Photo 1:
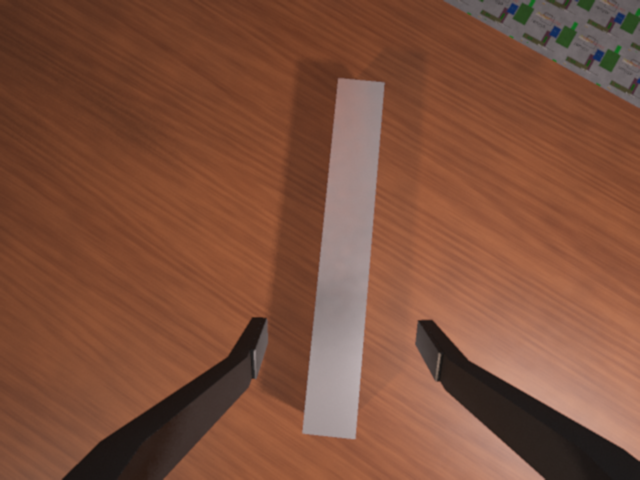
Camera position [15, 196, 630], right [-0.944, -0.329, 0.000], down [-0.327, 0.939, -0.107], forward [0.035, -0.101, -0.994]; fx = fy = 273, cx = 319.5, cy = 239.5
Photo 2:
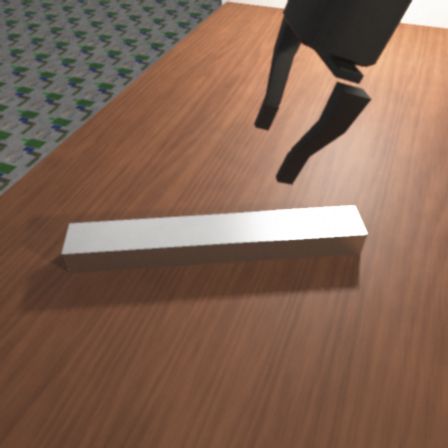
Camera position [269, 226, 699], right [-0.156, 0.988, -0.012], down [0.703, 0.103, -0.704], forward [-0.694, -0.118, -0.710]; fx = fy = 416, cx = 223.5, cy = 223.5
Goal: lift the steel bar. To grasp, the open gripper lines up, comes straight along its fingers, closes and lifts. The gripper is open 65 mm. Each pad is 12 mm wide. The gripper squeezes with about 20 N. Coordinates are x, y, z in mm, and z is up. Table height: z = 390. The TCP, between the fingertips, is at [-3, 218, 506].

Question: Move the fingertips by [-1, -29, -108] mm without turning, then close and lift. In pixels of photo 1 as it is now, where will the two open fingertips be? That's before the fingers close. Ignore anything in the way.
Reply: [305, 268] and [382, 270]

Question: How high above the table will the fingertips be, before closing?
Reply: 8 mm

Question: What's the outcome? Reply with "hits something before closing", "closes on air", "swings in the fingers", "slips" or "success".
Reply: swings in the fingers

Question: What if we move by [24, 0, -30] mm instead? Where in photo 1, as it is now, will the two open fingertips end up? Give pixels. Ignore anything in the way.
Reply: [237, 303] and [355, 304]

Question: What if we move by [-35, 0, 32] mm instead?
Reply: [353, 390] and [559, 393]
